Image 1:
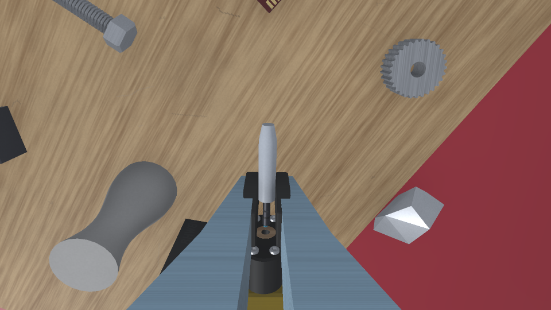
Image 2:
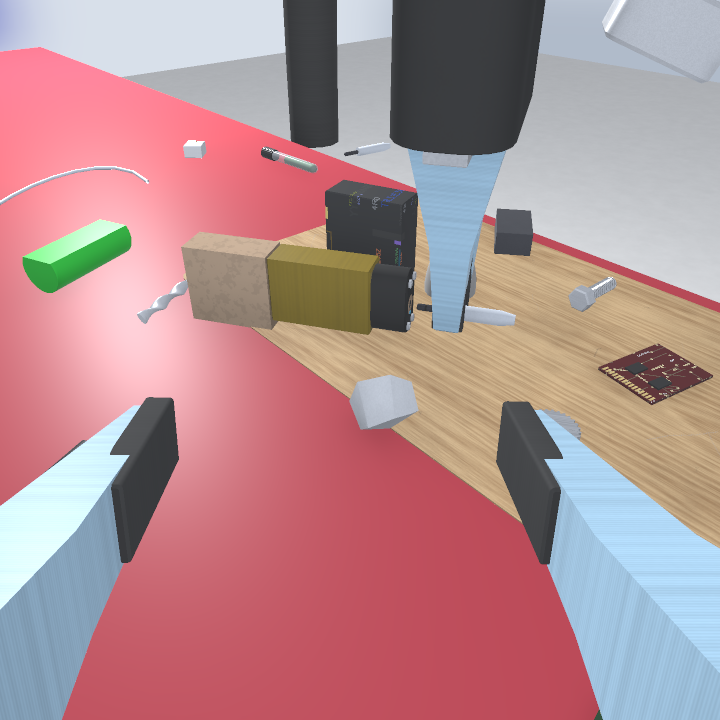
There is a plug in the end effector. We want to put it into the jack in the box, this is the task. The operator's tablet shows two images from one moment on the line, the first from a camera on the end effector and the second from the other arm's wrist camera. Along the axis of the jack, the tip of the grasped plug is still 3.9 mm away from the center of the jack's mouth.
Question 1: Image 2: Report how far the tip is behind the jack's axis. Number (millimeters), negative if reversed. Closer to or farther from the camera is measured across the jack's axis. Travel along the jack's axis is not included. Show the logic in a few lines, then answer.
Image 2: tip at (417, 306), jack at (410, 304)
Image 1: tip at (266, 224), jack at (265, 232)
Let g be the gap along the axis, d the offset away from image 2's camera, and s the offset downward in image 2
s ≈ 0.7 mm
In image 2 it looks 3.8 mm out along the axis: 0.98 g + 0.17 d = 3.8
In image 1 it looks 0.3 mm across the axis (right is positive): -0.86 d + 0.51 s = 0.3
Solving: g = 3.9 mm, d = 0.1 mm
Answer: +0.1
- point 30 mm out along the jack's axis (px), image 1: (266, 175)
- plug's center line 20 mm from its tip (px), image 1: (266, 187)
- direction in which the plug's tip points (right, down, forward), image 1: [-0.03, 0.93, 0.37]
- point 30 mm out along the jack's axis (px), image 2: (468, 312)
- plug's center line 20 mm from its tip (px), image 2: (456, 312)
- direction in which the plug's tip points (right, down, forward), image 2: [-0.96, -0.16, 0.25]
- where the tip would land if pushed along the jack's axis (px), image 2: (409, 305)
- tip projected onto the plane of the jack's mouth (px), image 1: (266, 231)
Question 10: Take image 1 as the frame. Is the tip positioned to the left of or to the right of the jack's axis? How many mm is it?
0.3 mm right
